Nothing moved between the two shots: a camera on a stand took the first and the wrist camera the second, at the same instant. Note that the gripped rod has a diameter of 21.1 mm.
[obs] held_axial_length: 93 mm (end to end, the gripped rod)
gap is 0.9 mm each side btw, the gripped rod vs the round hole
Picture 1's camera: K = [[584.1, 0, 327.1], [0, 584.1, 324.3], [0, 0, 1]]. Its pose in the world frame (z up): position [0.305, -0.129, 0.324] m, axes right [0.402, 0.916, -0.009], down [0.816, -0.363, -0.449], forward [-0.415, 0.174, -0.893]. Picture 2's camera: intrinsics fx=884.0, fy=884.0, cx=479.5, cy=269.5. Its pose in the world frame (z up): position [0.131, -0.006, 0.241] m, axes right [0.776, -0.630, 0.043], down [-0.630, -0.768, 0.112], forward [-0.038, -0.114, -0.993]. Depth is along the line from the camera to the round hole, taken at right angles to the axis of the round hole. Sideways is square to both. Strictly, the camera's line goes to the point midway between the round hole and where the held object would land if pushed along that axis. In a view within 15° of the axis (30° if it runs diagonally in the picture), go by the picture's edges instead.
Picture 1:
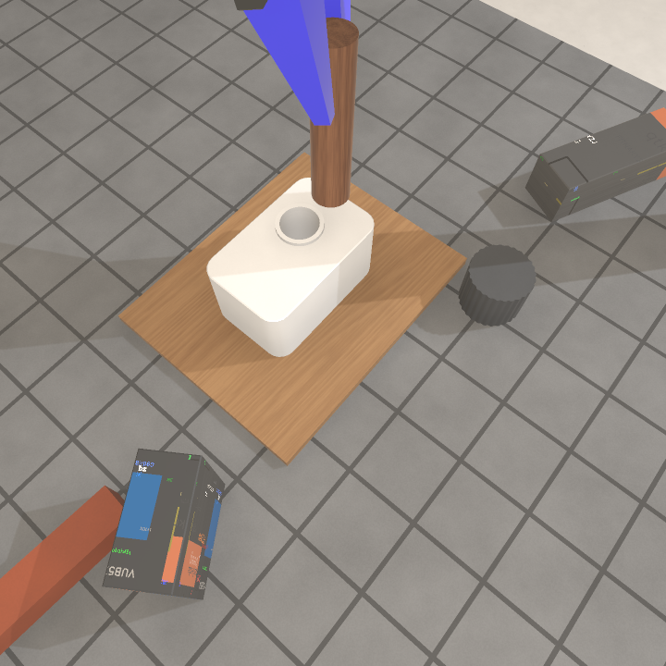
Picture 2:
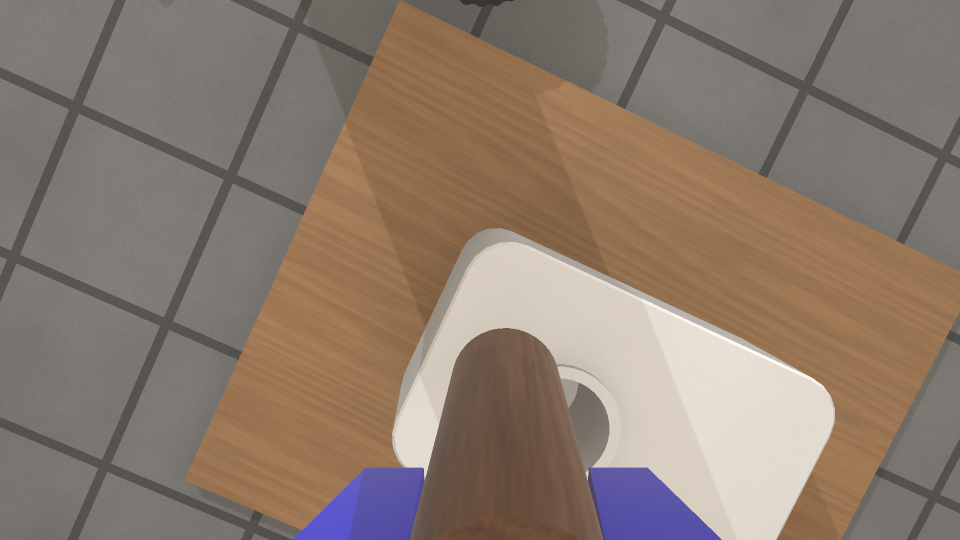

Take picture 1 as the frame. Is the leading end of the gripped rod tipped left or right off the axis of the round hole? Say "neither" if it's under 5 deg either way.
neither

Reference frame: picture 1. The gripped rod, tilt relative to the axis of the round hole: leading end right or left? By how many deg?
left, 1 deg

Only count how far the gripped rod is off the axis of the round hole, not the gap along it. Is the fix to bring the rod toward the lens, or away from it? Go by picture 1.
Toward the lens, 7.3 mm.

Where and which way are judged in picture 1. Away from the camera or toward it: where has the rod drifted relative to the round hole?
Away from it

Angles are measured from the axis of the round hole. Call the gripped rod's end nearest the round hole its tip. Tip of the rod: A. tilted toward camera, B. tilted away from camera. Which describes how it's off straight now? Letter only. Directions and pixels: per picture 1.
A
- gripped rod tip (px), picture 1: x=330, y=193
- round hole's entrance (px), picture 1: x=299, y=223
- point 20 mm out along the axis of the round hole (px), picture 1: x=297, y=200
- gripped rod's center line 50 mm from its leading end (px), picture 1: x=331, y=118
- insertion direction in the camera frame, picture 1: [0.01, 0.45, 0.89]
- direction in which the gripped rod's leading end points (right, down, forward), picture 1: [-0.01, 0.51, 0.86]
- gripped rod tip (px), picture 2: x=505, y=380
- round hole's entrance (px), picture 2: x=557, y=429
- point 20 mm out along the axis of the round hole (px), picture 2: x=570, y=459
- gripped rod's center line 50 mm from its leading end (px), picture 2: x=505, y=466
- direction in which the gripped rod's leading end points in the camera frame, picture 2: [0.03, -0.12, 0.99]
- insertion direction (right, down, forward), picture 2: [-0.04, -0.11, 0.99]
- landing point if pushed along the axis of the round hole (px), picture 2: x=500, y=363
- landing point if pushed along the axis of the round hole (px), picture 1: x=330, y=211
